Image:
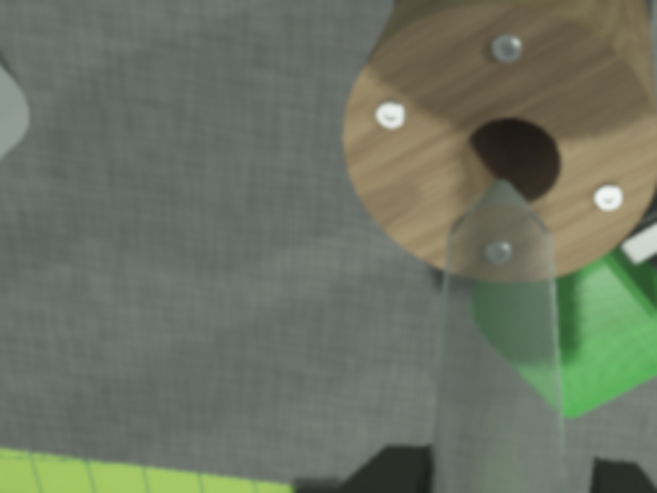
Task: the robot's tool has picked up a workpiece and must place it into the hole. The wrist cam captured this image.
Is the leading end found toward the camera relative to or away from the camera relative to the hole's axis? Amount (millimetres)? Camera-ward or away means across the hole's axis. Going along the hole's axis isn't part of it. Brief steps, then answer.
Leading end at (500, 189), hole at (511, 162)
Gap along the axis ≈ 11.1 mm
Pushed straight in, it lands at (505, 158)
Its miss has a component of 2.8 px toward the camera
Scale that way ≈ 4.78 px/mm
Offset = 2.8 / 4.78 = 0.6 mm
Answer: Toward, 0.6 mm
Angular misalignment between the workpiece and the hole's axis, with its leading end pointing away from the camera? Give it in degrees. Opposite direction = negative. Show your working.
Leading end at (500, 189)
50 mm back along its center line: (498, 412)
If it were straight, that would be at (463, 387)
The difference has a component of 22.2 px away from the camera
At about 5.72 px/mm, that's 22.2 / 5.72 = 3.9 mm
Its back end leans asin(3.9 / 50) = 4° that way, so its leading end points toward the camera
Answer: -4
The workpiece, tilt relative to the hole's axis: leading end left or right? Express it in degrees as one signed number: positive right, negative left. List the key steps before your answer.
Leading end at (500, 189)
50 mm back along its center line: (498, 412)
If it were straight, that would be at (463, 387)
The difference has a component of 39.1 px right
At about 7.66 px/mm, that's 39.1 / 7.66 = 5.1 mm
Its back end leans asin(5.1 / 50) = 6° that way, so its leading end points left
Answer: -6
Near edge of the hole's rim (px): (519, 118)
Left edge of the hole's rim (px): (462, 153)
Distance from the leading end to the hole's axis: 1.4 mm
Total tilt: 7°
